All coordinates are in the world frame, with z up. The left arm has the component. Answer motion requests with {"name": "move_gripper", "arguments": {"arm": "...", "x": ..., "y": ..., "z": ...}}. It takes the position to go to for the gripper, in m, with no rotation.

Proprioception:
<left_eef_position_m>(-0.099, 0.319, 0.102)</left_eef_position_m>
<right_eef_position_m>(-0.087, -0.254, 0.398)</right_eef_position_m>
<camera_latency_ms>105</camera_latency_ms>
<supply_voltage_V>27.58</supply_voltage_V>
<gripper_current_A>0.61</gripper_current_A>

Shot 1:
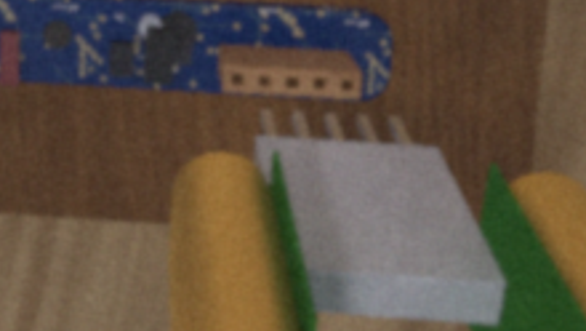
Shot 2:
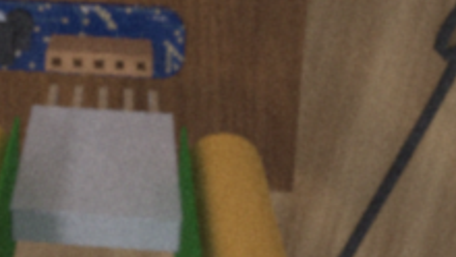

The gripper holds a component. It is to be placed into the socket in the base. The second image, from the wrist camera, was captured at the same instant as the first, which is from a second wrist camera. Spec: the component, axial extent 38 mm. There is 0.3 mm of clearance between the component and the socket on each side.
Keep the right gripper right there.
{"name": "move_gripper", "arguments": {"arm": "right", "x": -0.087, "y": -0.254, "z": 0.398}}
